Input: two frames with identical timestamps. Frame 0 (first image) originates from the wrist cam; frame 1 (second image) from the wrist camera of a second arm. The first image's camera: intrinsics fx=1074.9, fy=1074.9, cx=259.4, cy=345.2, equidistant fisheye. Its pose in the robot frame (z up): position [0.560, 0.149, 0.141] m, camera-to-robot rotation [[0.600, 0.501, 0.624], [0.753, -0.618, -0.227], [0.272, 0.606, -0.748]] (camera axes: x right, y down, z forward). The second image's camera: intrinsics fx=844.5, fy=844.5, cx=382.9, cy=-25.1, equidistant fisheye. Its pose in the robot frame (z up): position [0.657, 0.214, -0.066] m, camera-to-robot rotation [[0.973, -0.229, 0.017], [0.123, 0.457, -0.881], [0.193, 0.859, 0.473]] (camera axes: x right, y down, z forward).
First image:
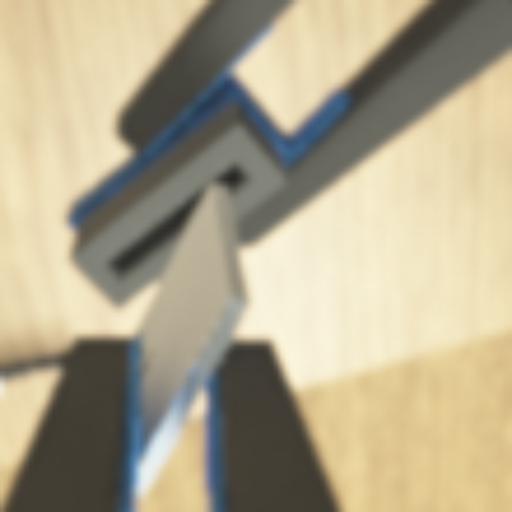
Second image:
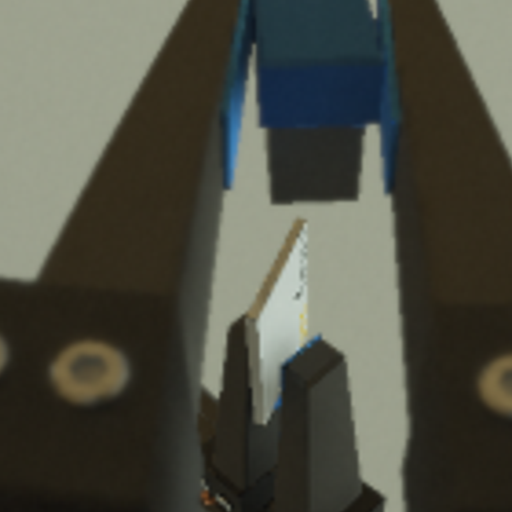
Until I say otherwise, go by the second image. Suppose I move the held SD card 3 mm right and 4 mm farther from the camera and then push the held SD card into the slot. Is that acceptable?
No. Twist the held SD card 24° clockwise, as seen from its rear end. Then make that move, and guide it straight in.
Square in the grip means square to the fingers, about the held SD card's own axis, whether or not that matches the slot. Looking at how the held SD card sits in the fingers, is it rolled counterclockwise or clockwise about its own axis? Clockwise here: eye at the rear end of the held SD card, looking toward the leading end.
clockwise
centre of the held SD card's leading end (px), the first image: (176, 267)
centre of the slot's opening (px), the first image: (176, 221)
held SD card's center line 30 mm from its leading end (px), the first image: (184, 391)
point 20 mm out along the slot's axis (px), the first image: (174, 278)
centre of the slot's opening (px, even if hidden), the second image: (303, 121)
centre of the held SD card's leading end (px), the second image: (278, 265)
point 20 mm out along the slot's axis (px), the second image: (300, 215)
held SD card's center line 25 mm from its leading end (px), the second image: (281, 354)
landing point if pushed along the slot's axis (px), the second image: (278, 137)
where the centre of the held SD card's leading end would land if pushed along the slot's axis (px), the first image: (178, 188)
